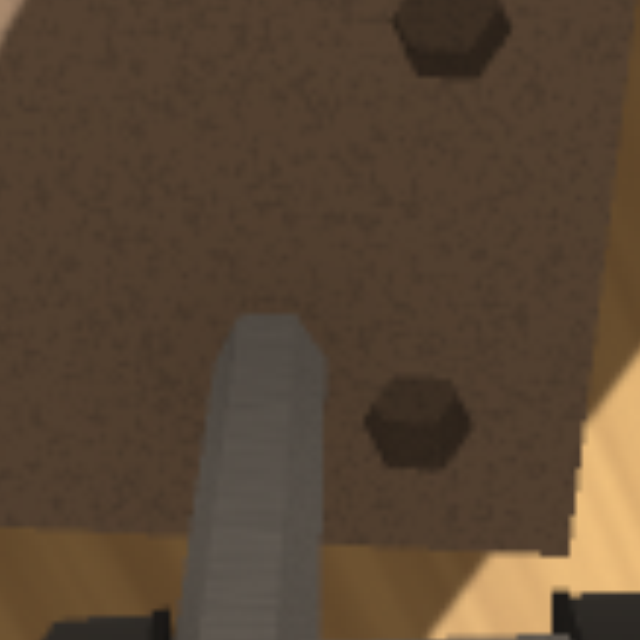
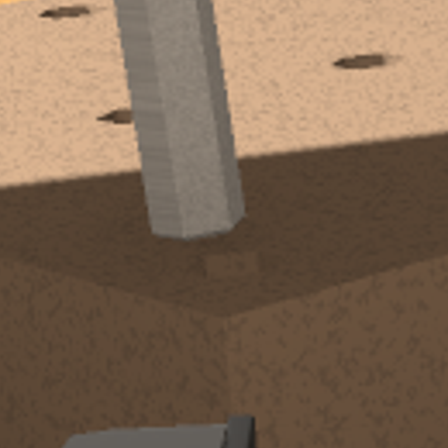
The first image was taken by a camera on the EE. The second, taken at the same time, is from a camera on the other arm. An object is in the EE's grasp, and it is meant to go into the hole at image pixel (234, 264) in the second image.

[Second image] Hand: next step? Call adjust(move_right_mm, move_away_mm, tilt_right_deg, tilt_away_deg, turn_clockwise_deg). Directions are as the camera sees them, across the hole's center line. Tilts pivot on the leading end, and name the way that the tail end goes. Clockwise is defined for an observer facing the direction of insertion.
adjust(2.8, -13.0, 3, 1, 6)
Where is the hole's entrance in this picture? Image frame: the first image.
(418, 423)
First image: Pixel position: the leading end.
(270, 357)
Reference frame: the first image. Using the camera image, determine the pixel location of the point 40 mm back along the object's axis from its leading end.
(249, 603)
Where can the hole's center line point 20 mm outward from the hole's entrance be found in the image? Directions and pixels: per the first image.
(431, 524)
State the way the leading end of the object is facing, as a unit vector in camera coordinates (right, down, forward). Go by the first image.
[-0.03, -0.48, 0.88]
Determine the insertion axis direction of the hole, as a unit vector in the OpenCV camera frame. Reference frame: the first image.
[-0.05, -0.44, 0.90]
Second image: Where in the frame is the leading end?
(199, 228)
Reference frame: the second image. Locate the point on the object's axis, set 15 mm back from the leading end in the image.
(174, 70)
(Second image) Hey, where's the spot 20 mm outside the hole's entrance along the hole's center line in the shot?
(211, 41)
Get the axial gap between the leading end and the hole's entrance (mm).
0 mm
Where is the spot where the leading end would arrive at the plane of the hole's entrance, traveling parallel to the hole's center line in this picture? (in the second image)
(200, 232)
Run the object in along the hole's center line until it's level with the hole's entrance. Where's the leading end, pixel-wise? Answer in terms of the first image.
(270, 356)
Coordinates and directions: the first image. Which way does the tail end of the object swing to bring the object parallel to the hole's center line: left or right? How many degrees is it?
right, 1 deg
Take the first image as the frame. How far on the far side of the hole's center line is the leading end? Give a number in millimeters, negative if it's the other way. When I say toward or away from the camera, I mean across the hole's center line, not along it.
-6
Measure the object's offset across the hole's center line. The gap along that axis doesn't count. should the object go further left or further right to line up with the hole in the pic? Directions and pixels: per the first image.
further right
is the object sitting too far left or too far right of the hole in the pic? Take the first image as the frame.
too far left
